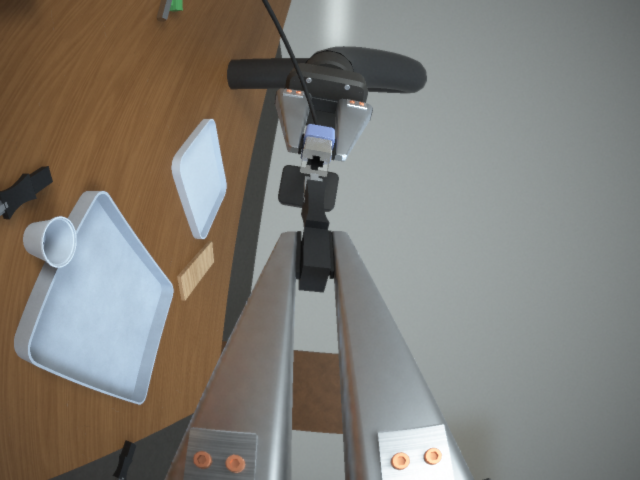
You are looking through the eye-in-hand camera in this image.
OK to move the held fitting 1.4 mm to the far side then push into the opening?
No. That move goes the wrong way. Tilt the held fitting's tail end 4° left, pivoting on its tip. Shift the held fitting 1.4 mm to the near side. Then push it straight in.
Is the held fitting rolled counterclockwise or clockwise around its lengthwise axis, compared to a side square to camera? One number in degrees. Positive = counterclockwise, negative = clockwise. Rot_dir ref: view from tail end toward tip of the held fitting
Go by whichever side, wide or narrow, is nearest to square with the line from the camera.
-10
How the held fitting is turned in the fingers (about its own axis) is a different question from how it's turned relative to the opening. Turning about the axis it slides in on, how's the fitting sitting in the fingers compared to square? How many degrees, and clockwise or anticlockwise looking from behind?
10 degrees clockwise
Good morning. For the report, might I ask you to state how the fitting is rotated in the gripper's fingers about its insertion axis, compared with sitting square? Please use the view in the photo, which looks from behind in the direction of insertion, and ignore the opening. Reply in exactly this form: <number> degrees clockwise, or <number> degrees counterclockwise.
10 degrees clockwise
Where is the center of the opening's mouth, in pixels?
x=315, y=163
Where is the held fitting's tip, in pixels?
x=313, y=180
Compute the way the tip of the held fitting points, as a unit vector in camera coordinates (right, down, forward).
[-0.02, -0.67, 0.75]
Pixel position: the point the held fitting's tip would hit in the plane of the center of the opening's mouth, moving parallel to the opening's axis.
x=315, y=165
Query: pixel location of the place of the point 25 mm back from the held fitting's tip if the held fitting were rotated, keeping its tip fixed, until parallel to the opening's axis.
x=309, y=207
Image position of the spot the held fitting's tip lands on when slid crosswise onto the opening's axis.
x=313, y=178
